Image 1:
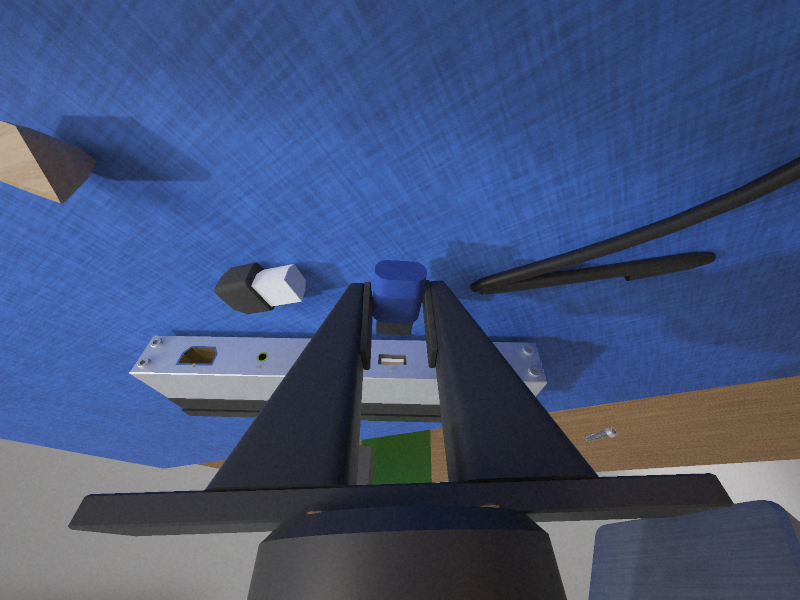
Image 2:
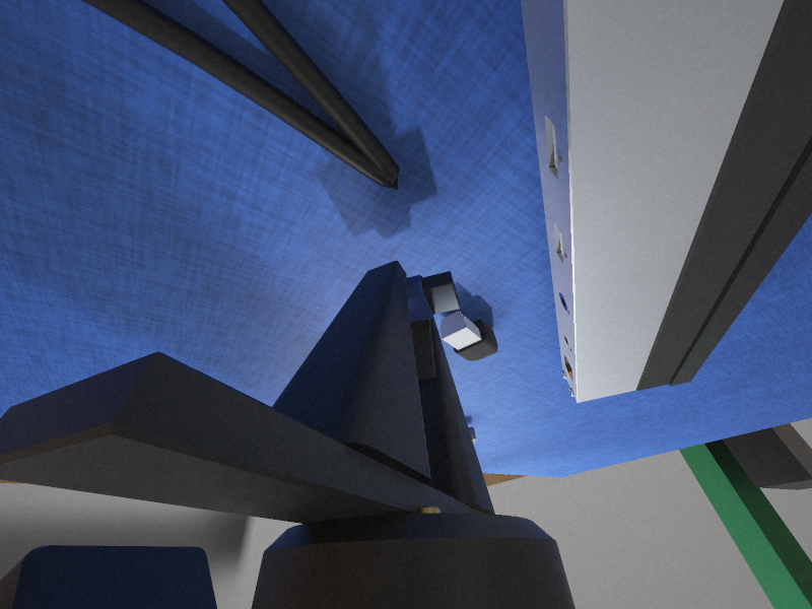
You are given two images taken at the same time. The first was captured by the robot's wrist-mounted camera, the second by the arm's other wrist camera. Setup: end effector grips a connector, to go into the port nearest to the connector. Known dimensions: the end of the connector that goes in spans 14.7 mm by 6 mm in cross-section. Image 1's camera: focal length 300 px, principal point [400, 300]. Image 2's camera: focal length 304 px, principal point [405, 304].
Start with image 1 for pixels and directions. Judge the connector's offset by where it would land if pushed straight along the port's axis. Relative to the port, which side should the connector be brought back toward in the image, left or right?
Left

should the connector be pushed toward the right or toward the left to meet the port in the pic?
toward the left

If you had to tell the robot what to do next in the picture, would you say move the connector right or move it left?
I'd say move it left.

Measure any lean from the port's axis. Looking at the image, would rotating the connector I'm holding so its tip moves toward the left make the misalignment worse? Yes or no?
Yes

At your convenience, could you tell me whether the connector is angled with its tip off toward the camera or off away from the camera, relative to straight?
Toward

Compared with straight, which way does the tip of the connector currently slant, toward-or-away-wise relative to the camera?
Toward the camera

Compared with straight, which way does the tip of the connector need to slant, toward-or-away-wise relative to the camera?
Away from the camera

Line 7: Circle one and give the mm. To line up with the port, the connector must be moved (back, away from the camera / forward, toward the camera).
Back, away from the camera, 5.8 mm

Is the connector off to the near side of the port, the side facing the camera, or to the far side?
near

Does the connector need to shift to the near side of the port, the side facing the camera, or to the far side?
far

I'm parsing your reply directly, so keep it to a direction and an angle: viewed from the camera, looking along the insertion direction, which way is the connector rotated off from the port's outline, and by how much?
counterclockwise 3°

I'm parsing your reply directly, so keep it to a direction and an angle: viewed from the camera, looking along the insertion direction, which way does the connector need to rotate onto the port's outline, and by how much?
clockwise 3°
